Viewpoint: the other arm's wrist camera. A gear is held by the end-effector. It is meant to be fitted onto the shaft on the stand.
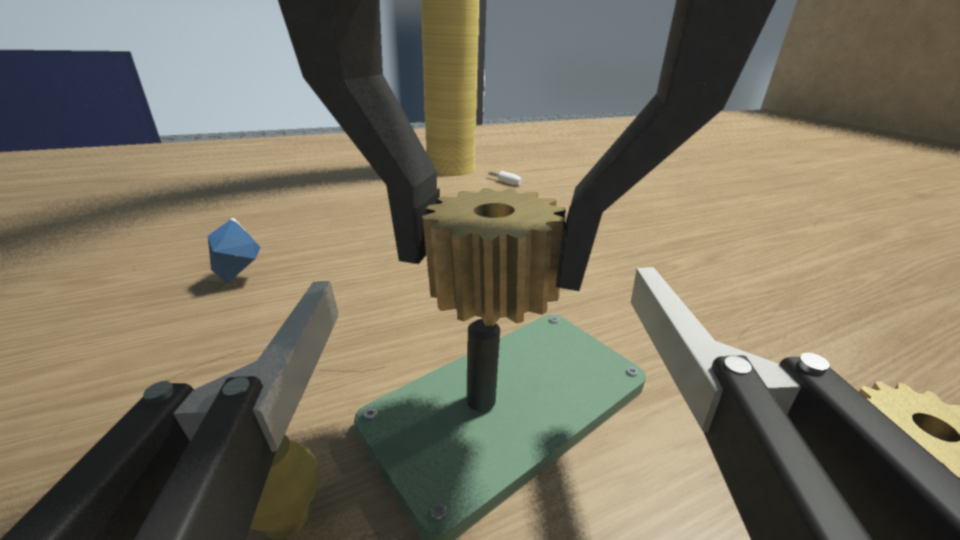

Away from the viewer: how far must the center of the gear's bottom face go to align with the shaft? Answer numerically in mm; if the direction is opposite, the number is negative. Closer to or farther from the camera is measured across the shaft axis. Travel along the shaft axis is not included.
2.8
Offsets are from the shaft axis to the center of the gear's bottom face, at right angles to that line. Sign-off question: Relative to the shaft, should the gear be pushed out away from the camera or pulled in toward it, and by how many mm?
Out away from the camera, 2.8 mm
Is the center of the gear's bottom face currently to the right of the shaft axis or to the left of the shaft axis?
Right
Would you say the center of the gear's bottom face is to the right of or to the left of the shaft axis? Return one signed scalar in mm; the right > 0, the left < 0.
2.6
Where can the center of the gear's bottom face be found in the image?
(494, 286)
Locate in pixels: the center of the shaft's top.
(484, 325)
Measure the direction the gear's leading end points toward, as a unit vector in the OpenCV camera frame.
[0.02, 0.88, 0.48]
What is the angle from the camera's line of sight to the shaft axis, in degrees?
53
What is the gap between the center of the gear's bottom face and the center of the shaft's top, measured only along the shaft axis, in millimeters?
15.7
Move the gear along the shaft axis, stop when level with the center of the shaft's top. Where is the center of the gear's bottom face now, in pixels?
(492, 331)
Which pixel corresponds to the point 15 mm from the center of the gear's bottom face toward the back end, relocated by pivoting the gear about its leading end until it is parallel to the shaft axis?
(497, 238)
